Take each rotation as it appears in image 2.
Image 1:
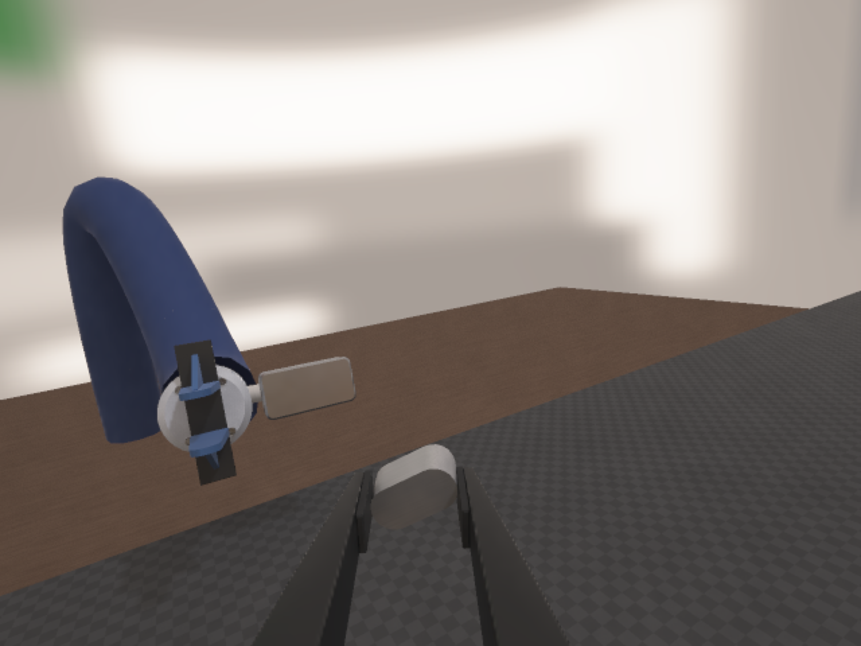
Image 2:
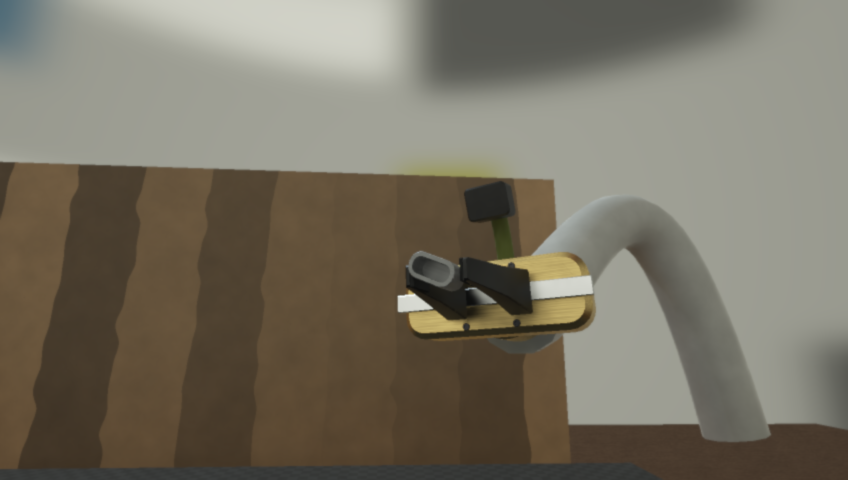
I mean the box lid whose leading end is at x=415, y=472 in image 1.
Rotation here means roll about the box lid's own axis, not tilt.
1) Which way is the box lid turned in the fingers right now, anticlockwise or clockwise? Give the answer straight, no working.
Clockwise
